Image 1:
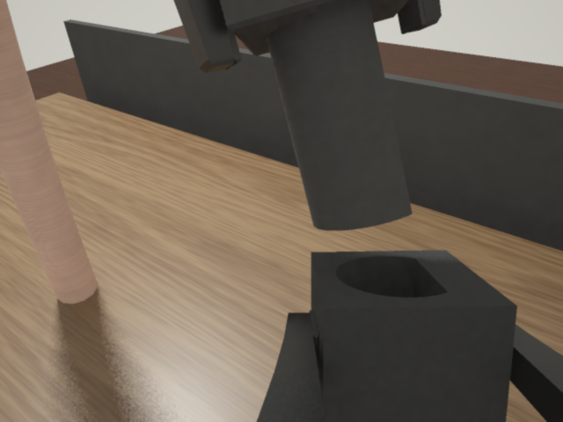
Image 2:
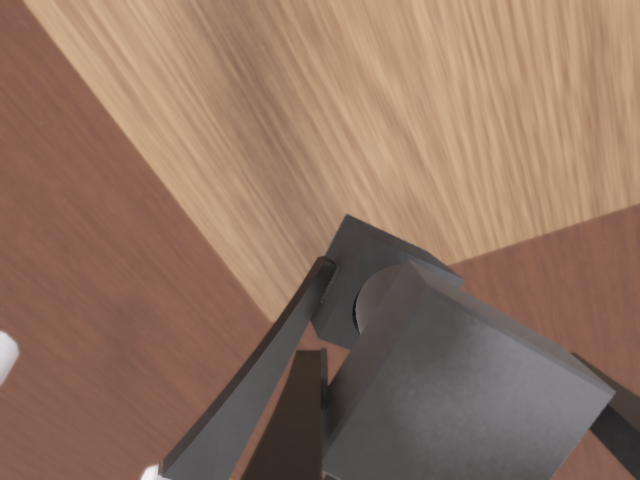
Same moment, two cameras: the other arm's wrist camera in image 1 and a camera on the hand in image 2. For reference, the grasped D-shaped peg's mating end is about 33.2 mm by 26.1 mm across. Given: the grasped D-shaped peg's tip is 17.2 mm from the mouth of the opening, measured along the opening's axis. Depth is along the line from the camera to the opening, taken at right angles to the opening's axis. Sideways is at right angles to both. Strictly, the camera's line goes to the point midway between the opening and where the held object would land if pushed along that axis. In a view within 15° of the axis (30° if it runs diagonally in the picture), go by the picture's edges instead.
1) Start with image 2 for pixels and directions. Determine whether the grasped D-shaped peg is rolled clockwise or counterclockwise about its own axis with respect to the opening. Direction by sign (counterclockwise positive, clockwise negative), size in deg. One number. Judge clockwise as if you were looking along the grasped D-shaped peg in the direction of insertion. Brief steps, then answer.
Across its leading end, its midline runs from x=377, y=346 to x=426, y=270
Matched to the opening, that would run from x=380, y=347 to x=423, y=269
So it's rolled about 3° clockwise
So: -3
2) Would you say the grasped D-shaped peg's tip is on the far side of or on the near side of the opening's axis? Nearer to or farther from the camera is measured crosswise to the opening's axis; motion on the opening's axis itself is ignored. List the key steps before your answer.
Image 2: leading end at x=401, y=309, opening at x=392, y=308
Image 1: leading end at x=368, y=211, opening at x=395, y=274
Let g be the gap along the axis, d the offset away from image 2's camera, and s the offset to the right in image 2
s ≈ 2.4 mm
In image 2 it looks 2.0 mm out along the axis: 0.54 g + 0.84 d - 0.01 s = 2.0
In image 1 it looks 17.5 mm out along the axis: 0.94 g - 0.05 d + 0.33 s = 17.5
Solving: g = 17.3 mm, d = -8.7 mm
So: Near side
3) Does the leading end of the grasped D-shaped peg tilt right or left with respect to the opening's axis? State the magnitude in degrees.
Right, 5 deg
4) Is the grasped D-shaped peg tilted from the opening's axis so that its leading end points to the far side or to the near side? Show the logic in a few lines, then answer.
Leading end at x=401, y=309
50 mm back along its center line: x=433, y=373
If it were straight, that would be at x=470, y=389
The difference has a component of 31.9 px to the near side
At about 2.99 px/mm, that's 31.9 / 2.99 = 10.7 mm
Its back end leans asin(10.7 / 50) = 12° that way, so its leading end points to the far side
So: Far side
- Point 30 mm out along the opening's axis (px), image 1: x=399, y=168
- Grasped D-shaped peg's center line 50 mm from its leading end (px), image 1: x=329, y=34
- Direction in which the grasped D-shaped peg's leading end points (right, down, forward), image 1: [0.25, 0.95, 0.19]
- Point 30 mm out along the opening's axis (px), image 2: x=423, y=346
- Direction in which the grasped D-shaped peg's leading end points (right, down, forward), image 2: [-0.01, -0.20, 0.98]
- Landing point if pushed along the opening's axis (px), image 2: x=385, y=290
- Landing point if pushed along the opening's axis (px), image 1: x=367, y=267
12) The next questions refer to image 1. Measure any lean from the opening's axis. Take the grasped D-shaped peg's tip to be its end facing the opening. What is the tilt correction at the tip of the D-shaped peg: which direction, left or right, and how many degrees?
Left, 13°
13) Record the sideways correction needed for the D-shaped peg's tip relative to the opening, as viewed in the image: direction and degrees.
Left, 13°
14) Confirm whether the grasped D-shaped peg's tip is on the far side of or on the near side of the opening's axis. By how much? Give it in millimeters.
Far side, 4.0 mm
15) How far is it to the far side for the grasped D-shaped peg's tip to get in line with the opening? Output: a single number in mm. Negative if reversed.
-4.0
